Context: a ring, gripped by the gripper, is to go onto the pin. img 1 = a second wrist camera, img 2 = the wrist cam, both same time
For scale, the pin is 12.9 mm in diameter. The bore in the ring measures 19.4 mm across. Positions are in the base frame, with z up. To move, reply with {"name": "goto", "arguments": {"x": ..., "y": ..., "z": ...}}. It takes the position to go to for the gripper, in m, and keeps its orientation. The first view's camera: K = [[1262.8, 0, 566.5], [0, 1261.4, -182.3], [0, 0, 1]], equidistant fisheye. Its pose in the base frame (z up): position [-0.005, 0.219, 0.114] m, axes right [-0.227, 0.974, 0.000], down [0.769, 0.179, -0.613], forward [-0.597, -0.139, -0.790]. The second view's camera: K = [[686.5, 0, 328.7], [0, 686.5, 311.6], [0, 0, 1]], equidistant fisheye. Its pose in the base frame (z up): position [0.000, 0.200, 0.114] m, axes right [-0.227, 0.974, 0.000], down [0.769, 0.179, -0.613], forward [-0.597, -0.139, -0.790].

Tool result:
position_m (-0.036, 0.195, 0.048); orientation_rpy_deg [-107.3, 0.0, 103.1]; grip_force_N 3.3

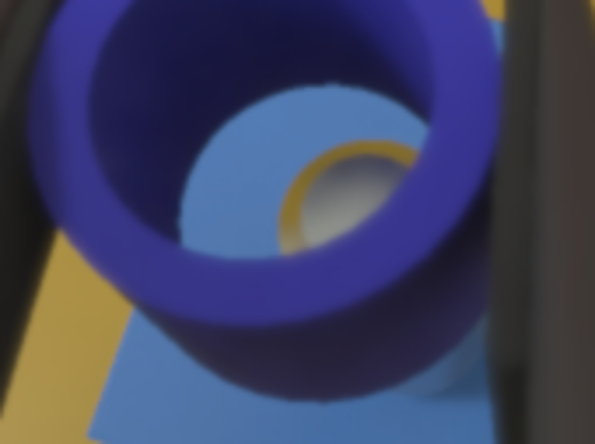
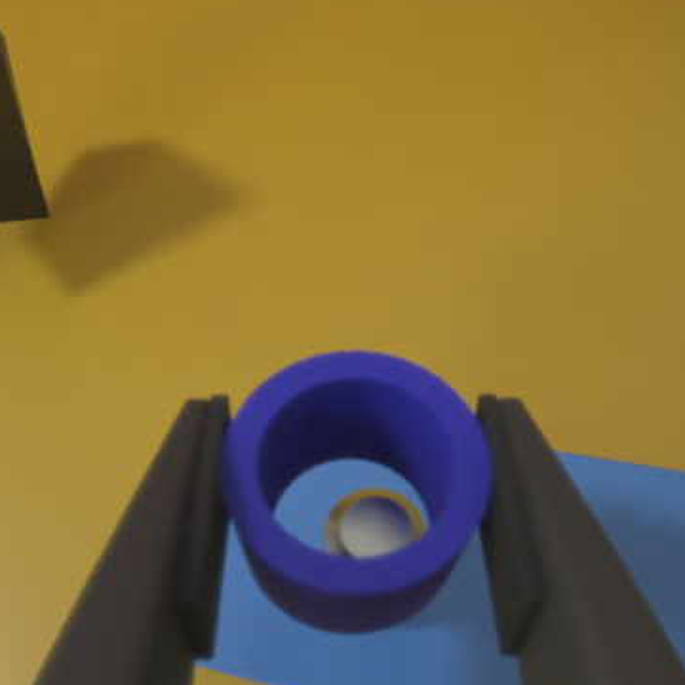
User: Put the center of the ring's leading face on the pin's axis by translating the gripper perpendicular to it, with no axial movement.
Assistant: {"name": "goto", "arguments": {"x": -0.037, "y": 0.198, "z": 0.048}}
